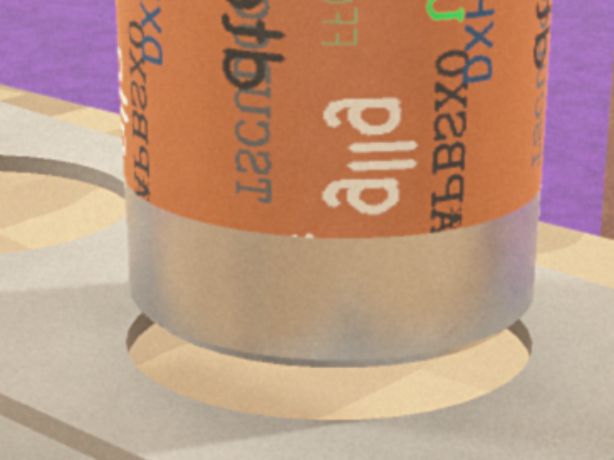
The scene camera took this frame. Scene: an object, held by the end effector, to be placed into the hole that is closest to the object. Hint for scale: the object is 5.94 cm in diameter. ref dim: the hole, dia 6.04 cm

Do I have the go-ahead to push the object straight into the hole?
Yes. It's lined up and straight, so slide it straight in.
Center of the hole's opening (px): (331, 335)
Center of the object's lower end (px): (334, 294)
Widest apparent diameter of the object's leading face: 376 px
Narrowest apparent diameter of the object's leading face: 133 px
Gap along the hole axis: 0.7 cm
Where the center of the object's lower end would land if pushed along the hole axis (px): (333, 335)
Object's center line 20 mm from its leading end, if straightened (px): (335, 164)
